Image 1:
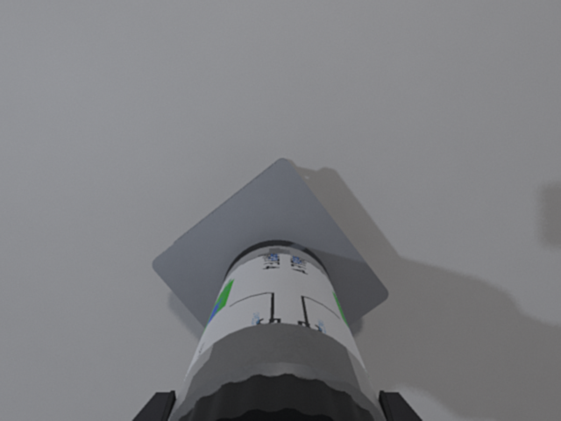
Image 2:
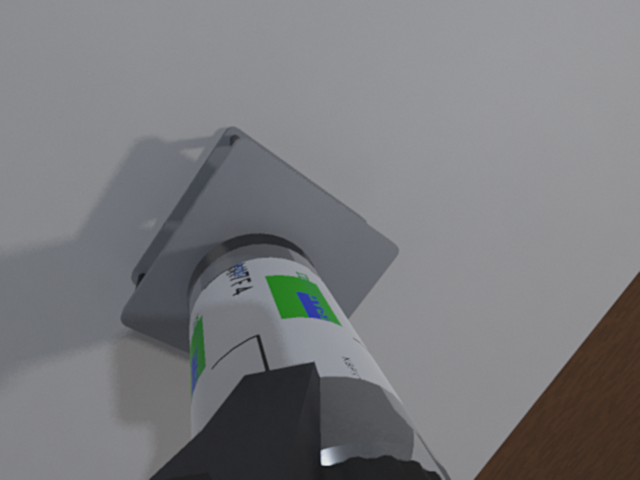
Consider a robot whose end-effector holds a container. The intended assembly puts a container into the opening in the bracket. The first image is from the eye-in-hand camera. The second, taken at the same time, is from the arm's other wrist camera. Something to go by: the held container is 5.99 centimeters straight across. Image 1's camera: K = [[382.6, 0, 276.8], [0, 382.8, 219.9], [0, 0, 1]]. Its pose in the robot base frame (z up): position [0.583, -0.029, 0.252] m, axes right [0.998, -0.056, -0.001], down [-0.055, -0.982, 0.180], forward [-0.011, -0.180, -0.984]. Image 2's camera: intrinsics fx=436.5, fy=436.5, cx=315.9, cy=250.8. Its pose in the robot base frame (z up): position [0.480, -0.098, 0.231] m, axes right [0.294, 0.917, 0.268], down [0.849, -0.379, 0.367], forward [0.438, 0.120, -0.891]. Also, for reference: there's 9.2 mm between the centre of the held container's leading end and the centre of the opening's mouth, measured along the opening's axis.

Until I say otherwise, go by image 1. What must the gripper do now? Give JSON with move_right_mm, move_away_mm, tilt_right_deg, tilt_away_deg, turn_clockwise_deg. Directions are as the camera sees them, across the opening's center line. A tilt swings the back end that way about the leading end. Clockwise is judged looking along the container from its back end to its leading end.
{"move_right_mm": -0.2, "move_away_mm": 0.1, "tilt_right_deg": 0, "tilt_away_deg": 0, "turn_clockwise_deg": 0}
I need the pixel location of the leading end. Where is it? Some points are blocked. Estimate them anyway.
[277, 299]
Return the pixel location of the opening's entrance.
[277, 293]
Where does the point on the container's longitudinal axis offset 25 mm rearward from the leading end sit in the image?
[277, 319]
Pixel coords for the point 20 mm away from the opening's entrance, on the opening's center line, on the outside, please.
[276, 307]
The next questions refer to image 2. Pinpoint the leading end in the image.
[258, 304]
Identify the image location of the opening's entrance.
[255, 295]
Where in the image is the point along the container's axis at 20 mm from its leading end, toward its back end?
[265, 327]
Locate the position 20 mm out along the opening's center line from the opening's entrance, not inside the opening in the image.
[261, 316]
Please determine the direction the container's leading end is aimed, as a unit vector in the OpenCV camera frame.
[-0.27, -0.37, 0.89]
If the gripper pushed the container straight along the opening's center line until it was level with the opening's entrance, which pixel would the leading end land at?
[255, 295]
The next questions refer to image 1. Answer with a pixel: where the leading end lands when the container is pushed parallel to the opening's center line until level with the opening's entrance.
[277, 292]
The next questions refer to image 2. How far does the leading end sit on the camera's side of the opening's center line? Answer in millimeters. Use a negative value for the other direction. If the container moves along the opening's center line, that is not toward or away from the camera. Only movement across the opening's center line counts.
0
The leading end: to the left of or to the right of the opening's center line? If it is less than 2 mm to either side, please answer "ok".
ok
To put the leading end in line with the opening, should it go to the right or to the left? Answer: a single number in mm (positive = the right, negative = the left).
0
